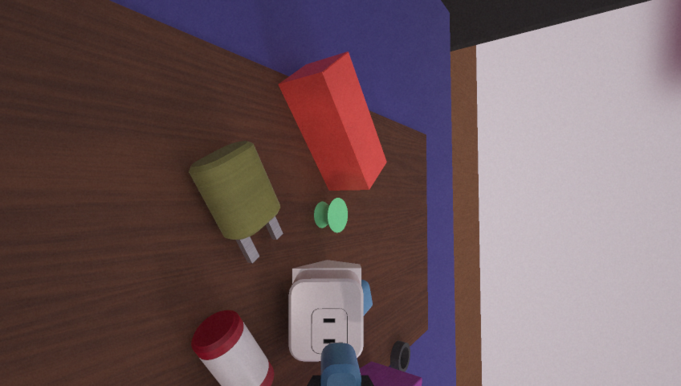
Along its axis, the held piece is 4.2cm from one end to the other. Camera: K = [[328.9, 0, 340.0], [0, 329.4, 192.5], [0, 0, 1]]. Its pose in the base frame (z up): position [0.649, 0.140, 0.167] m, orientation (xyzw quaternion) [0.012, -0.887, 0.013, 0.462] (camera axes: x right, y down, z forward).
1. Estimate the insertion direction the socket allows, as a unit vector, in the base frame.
[-0.81, -0.01, -0.59]

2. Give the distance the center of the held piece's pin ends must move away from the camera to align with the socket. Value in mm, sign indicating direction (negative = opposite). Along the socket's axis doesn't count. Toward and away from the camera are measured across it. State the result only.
2.8

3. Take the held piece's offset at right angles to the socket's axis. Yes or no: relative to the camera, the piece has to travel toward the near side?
No
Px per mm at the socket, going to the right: 1.6

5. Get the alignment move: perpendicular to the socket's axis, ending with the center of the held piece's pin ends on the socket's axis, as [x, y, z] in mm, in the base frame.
[2.4, 2.8, -3.3]

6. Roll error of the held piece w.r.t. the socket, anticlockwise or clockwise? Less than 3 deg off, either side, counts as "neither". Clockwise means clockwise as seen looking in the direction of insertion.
neither
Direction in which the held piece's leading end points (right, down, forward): [-0.06, 0.06, 1.00]
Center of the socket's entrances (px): x=329, y=331
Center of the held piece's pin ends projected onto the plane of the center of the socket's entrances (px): x=335, y=326
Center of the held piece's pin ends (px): x=336, y=356
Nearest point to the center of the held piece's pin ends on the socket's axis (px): x=328, y=362
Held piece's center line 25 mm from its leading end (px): x=339, y=382

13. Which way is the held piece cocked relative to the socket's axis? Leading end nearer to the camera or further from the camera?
Further

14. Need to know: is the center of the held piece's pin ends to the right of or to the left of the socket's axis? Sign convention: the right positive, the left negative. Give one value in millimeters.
4.1

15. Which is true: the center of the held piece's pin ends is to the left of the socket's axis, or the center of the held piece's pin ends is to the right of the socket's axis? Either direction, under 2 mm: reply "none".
Right
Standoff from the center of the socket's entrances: 39.4 mm
